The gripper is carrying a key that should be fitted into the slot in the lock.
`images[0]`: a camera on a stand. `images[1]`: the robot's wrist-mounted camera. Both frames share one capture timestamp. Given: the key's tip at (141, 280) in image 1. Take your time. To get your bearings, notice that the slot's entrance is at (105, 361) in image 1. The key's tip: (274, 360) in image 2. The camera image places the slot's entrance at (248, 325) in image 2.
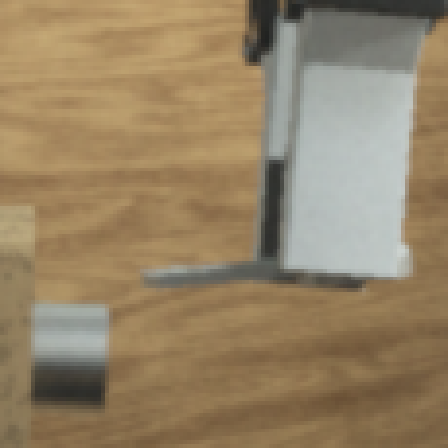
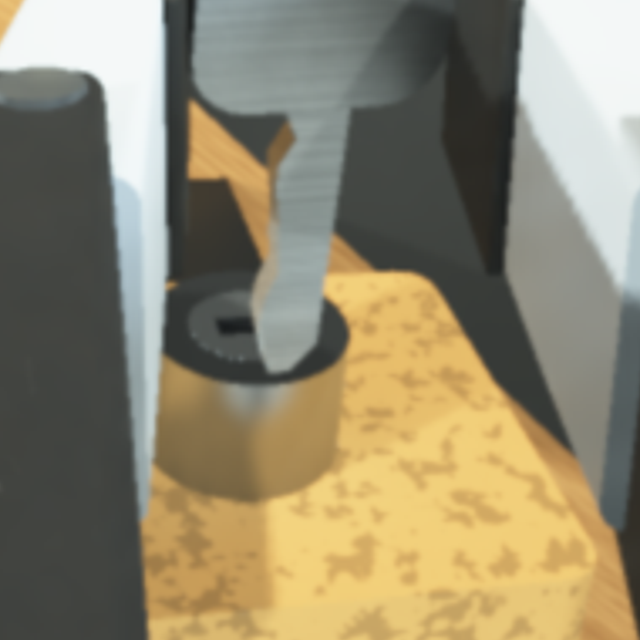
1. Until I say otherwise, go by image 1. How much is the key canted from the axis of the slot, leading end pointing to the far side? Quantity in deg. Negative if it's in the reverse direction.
1
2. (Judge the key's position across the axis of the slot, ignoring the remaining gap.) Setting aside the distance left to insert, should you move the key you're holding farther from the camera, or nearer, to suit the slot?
Farther
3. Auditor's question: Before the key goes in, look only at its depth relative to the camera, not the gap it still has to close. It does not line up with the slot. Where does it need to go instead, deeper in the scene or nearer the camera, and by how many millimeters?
Deeper in the scene, 1 mm
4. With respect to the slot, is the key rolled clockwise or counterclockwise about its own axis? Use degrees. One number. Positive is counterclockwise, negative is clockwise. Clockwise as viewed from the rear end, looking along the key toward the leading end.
3
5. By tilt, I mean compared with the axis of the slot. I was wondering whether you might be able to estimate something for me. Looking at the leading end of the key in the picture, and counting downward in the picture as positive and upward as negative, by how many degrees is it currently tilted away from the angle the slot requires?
+7°
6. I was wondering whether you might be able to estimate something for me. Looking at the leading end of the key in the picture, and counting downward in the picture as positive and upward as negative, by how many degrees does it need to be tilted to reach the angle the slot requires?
-7°
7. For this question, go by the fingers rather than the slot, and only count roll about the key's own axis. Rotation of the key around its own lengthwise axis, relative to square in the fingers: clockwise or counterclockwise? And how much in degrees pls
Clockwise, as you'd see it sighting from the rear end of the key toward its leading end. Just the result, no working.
counterclockwise, 14°
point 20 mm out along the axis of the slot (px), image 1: (214, 364)
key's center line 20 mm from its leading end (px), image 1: (250, 270)
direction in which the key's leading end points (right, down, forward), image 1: [-1.00, 0.09, -0.03]
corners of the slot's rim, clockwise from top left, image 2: (213, 318), (276, 314), (283, 331), (219, 335)
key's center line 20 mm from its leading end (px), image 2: (298, 178)
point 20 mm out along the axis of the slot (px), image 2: (263, 147)
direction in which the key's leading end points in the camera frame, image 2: [-0.07, 0.86, 0.51]
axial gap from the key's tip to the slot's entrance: 6 mm
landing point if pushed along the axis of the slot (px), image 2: (269, 417)
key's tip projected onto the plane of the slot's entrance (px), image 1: (108, 278)
